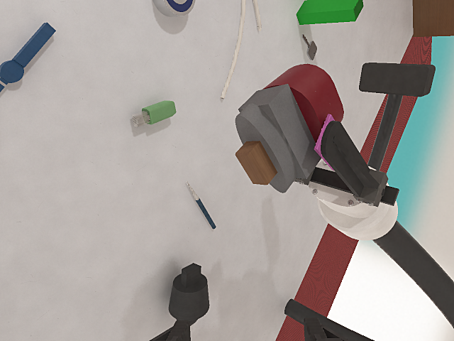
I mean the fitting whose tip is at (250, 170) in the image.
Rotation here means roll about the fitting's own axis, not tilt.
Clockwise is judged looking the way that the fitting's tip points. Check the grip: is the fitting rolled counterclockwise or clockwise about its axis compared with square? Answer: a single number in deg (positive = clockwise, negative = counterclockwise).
16

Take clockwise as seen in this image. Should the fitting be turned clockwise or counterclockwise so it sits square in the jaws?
Clockwise
